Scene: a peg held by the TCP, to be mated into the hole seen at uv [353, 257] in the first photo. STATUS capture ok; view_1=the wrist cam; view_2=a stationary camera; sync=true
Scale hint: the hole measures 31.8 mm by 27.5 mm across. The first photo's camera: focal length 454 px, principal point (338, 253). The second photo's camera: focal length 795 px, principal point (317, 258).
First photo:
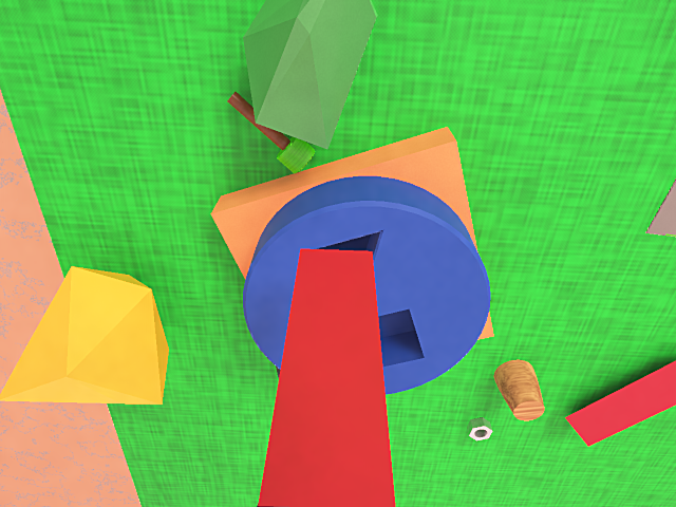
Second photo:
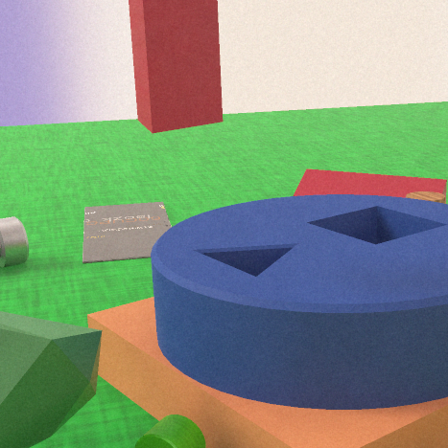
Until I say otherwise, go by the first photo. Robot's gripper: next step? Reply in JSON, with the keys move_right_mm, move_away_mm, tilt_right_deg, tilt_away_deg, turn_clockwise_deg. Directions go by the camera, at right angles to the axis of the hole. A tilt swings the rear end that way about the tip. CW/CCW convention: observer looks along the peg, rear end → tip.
{"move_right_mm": 7.4, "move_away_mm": 23.9, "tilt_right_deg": 0, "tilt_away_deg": 0, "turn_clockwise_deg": -20}
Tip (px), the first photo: (335, 267)
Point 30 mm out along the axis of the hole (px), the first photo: (354, 295)
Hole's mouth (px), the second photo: (249, 255)
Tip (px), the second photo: (171, 124)
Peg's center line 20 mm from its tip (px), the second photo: (166, 52)
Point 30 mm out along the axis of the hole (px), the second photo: (245, 163)
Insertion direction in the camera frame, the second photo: [0.01, 0.95, 0.31]
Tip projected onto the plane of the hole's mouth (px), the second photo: (181, 272)
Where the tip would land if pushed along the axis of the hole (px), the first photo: (337, 212)
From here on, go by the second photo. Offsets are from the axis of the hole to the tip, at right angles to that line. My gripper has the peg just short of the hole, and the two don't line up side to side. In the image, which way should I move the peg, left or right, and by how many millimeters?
Right, 21 mm
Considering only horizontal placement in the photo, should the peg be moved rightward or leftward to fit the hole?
It should be moved rightward.
